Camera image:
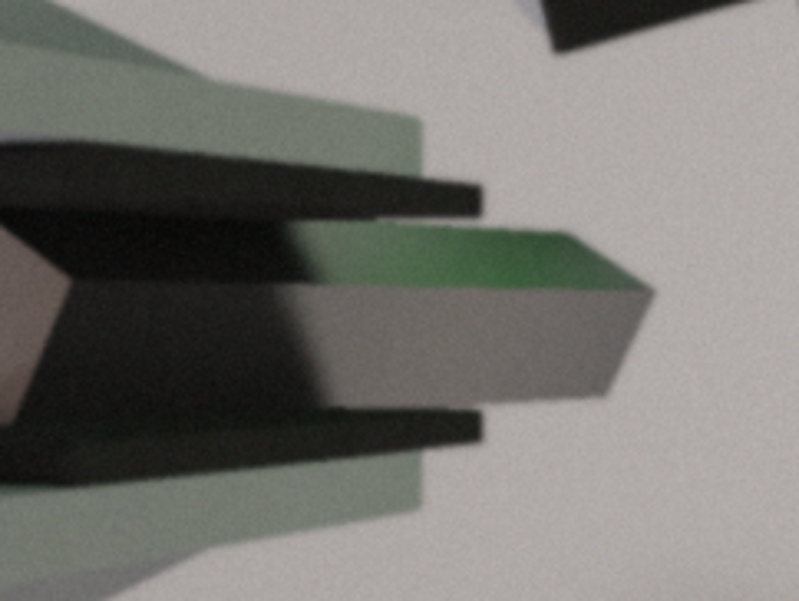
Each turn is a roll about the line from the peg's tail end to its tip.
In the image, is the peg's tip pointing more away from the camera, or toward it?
Away
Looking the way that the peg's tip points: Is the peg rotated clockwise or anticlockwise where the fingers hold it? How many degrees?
29° clockwise
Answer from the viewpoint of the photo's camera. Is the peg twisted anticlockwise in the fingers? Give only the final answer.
No
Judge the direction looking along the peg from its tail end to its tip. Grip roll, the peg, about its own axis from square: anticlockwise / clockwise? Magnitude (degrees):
29° clockwise
